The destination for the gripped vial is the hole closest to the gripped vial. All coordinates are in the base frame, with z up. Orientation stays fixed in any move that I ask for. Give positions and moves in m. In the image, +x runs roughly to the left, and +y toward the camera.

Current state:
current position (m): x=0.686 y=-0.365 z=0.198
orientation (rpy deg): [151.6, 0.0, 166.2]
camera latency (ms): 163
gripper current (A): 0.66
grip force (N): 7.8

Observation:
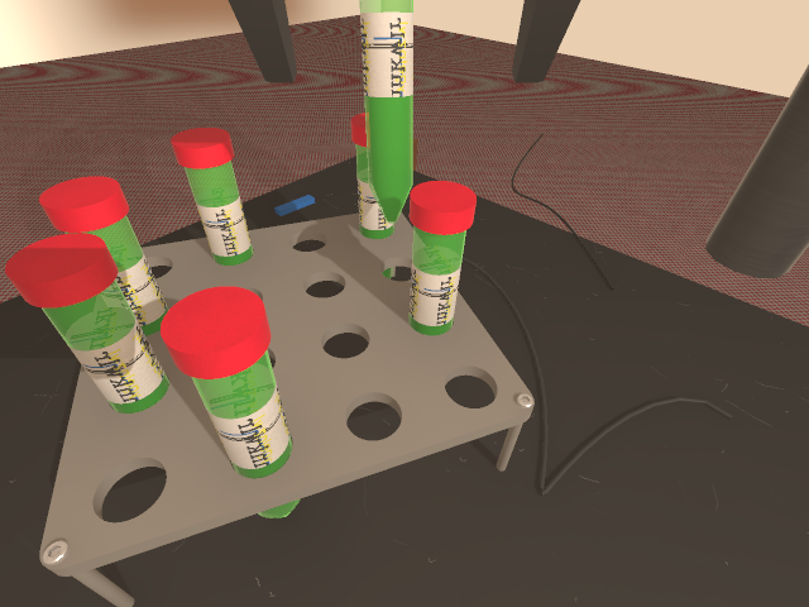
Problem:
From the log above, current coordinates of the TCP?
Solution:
x=0.686 y=-0.365 z=0.198

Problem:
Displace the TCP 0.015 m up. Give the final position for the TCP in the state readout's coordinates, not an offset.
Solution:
x=0.686 y=-0.365 z=0.213
